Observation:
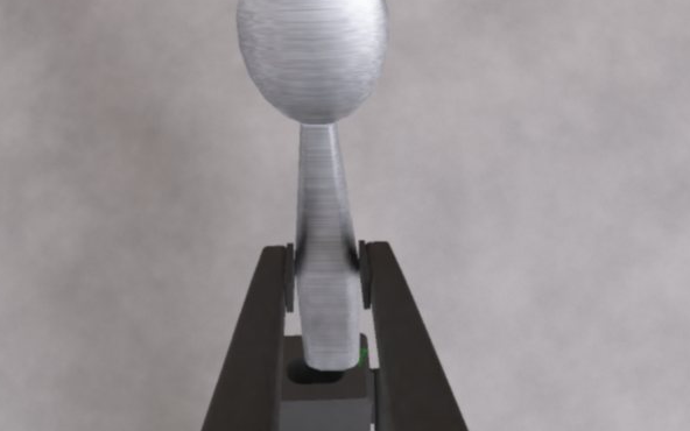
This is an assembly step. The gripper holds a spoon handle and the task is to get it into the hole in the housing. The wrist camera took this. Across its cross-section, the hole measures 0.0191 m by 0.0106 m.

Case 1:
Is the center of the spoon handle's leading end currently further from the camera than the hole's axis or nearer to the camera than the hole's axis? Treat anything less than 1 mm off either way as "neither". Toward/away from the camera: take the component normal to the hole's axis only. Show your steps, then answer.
Leading end at (332, 364), hole at (315, 370)
Gap along the axis ≈ 11.8 mm
Pushed straight in, it lands at (332, 384)
Its miss has a component of 15.0 px nearer to the camera
Scale that way ≈ 2.61 px/mm
Offset = 15.0 / 2.61 = 5.7 mm
=> Nearer
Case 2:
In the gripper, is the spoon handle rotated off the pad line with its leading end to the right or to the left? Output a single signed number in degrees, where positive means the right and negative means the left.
+1
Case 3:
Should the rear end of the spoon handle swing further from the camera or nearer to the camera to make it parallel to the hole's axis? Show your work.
Leading end at (332, 364)
50 mm back along its center line: (326, 257)
If it were straight, that would be at (328, 251)
The difference has a component of 5.3 px nearer to the camera
At about 2.98 px/mm, that's 5.3 / 2.98 = 1.8 mm
Its rear end leans asin(1.8 / 50) = 2° that way, so its leading end points further from the camera
=> Further
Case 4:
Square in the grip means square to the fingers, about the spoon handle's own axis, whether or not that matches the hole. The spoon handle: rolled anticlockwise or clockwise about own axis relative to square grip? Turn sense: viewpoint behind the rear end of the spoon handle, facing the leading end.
Clockwise
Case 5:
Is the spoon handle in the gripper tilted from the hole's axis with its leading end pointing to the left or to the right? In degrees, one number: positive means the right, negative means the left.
+1
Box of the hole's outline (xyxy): [286, 356, 345, 384]
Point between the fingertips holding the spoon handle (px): (326, 255)
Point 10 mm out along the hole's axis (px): (314, 352)
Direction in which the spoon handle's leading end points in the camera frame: [0.06, 0.81, 0.59]
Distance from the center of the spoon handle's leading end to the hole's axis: 7.8 mm
